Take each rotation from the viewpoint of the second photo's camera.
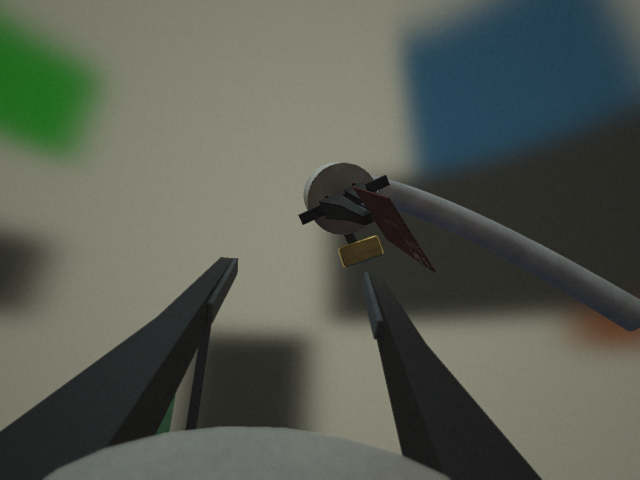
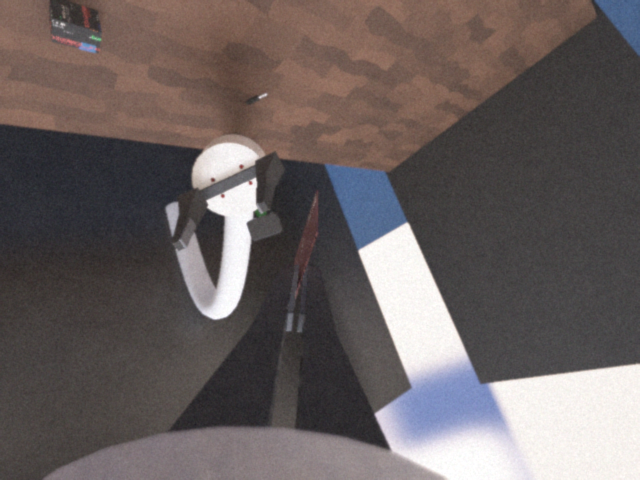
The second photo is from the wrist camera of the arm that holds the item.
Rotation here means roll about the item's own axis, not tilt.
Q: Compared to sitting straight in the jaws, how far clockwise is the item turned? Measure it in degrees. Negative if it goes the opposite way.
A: 11
